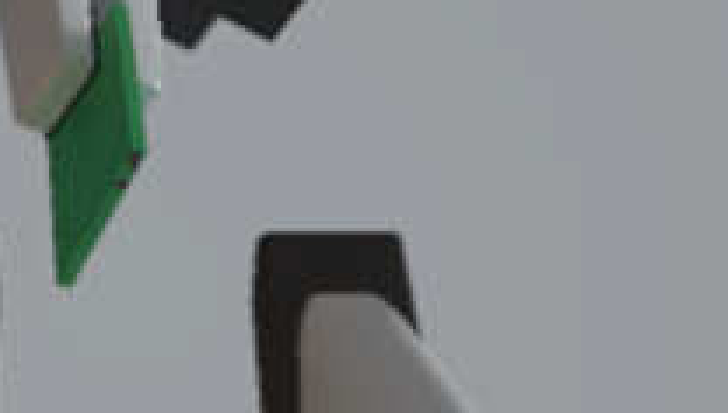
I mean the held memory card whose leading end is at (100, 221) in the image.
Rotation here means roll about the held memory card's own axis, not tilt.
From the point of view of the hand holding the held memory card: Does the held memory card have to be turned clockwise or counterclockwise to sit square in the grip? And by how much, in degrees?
counterclockwise, 8 degrees

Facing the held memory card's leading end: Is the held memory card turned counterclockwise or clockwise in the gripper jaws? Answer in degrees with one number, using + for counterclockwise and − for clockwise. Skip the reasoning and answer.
8

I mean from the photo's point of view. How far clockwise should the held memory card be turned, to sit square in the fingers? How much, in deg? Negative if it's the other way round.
8

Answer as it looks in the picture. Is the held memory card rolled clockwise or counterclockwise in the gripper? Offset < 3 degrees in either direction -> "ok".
counterclockwise
